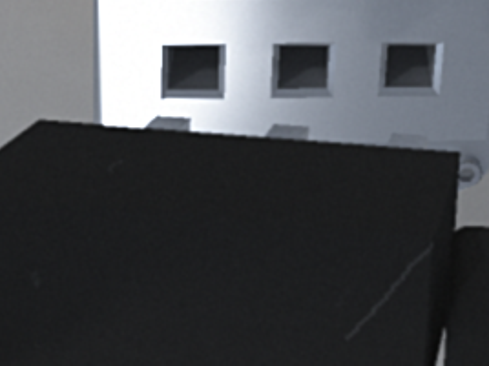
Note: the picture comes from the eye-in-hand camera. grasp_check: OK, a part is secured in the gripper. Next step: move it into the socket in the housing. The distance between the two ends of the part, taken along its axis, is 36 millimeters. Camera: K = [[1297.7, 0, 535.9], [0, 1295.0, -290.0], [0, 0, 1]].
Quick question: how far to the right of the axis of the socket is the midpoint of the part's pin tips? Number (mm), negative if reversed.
-1

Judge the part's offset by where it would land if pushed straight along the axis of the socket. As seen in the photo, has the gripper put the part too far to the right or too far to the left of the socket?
It has put it too far to the left.

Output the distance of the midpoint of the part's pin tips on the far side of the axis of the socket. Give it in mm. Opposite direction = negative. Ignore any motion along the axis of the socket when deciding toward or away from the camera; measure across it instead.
-1

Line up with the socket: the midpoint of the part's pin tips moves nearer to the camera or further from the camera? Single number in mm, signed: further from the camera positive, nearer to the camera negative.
1

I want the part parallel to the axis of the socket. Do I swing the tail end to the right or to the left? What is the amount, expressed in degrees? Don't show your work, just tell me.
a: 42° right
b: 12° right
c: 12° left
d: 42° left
b

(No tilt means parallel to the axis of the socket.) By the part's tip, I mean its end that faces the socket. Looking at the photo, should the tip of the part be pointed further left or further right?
It should be pointed further left.

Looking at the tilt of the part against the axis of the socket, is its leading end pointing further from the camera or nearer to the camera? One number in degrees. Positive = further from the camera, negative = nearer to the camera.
17

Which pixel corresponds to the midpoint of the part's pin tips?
(290, 143)

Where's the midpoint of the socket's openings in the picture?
(303, 70)

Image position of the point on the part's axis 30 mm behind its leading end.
(202, 269)

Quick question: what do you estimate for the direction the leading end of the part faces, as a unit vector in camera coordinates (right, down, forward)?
[0.04, 0.01, 1.00]

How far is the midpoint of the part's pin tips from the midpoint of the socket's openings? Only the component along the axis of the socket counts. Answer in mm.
15 mm

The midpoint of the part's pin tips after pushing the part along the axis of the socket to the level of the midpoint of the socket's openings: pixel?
(291, 61)
